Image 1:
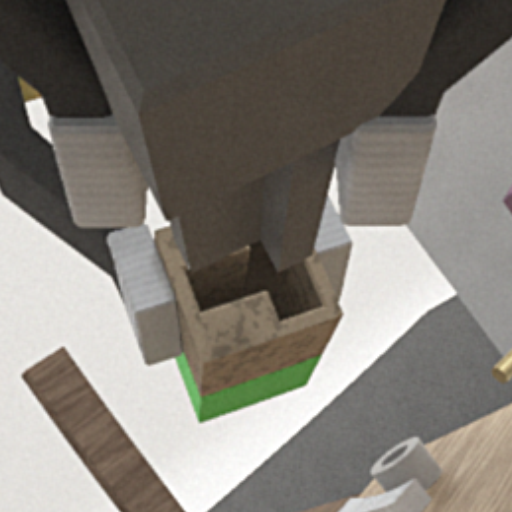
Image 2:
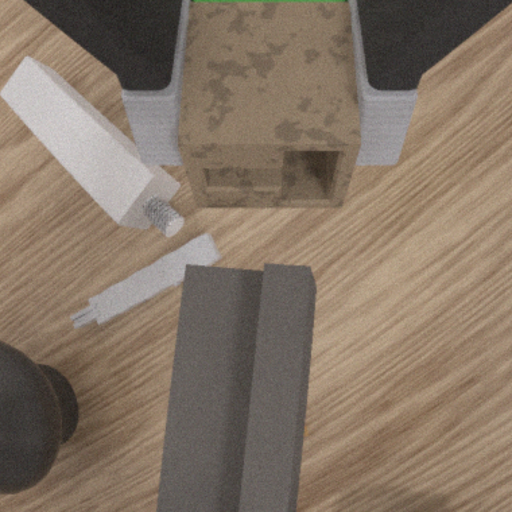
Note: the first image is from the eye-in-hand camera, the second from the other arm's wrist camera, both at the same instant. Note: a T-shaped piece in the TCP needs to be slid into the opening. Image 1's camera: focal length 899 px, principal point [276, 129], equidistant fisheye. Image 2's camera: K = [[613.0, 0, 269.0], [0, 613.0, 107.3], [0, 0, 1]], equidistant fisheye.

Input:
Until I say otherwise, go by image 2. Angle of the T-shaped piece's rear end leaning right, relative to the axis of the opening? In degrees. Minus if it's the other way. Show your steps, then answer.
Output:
Tip at [251, 273]
30 mm back along its center line: [230, 473]
If it were straight, that would be at [249, 476]
The difference has a component of 20.3 px left
At about 7.19 px/mm, that's 20.3 / 7.19 = 2.8 mm
Its rear end leans asin(2.8 / 30) = 5° that way, so its tip points right
So: -5
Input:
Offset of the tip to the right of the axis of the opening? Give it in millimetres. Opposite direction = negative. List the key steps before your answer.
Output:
Tip at [251, 273], opening at [269, 180]
Gap along the axis ≈ 15.8 mm
Pushed straight in, it lands at [252, 175]
Its miss has a component of 17.0 px left
Scale that way ≈ 6.29 px/mm
Offset = 17.0 / 6.29 = 2.7 mm
So: -2.7
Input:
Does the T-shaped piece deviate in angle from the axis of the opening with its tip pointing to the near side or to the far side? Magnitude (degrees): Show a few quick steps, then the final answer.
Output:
If it were straight, the T-shaped piece would be seen about 76° from end-on
It's seen about 81° from end-on
Its rear end leans 81 - 76 = 5° to the far side, so its tip points to the near side
So: 5° to the near side
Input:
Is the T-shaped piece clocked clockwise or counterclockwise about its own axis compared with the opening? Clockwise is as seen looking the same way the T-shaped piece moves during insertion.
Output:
counterclockwise
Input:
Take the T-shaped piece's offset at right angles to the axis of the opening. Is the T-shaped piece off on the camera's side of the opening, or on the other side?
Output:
the camera's side
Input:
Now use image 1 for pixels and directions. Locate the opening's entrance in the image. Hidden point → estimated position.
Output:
[247, 272]
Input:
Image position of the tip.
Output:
[234, 231]
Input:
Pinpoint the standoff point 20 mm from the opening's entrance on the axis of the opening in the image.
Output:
[255, 226]
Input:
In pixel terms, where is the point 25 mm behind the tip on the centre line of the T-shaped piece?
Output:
[232, 176]
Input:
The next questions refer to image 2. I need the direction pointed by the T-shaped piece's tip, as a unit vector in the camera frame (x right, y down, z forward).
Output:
[0.10, -0.90, 0.42]
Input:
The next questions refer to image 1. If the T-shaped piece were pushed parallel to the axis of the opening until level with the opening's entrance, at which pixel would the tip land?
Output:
[229, 267]
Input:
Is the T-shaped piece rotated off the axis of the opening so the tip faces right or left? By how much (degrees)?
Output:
3° right
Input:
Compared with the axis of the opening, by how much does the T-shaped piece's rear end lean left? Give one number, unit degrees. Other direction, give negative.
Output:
3
